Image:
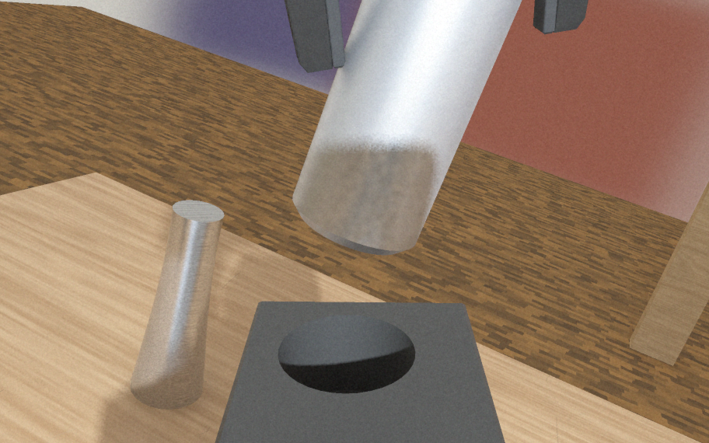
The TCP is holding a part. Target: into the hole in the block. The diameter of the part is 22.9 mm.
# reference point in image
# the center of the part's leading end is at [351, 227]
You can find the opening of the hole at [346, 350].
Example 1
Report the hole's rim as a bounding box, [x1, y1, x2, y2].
[278, 315, 415, 393]
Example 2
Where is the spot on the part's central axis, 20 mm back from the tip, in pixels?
[393, 121]
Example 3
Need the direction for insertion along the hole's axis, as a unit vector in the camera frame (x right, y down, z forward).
[-0.01, 0.92, 0.39]
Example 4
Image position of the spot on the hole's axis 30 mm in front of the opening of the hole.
[346, 209]
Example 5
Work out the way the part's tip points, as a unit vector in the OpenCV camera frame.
[-0.35, 0.88, 0.32]
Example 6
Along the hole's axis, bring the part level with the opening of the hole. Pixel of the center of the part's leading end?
[350, 361]
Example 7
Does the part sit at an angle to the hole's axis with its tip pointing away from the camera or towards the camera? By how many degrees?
2.2 deg towards
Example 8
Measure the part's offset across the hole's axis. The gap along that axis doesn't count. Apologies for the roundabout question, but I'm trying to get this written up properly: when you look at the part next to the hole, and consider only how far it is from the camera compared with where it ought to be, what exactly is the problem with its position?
It's too close to the camera
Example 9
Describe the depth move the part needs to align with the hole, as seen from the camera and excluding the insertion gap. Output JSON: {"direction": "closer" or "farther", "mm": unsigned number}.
{"direction": "farther", "mm": 4}
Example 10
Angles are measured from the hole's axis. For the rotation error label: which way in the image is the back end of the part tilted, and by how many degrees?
Right, 20.2°
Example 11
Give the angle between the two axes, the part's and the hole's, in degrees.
20.3
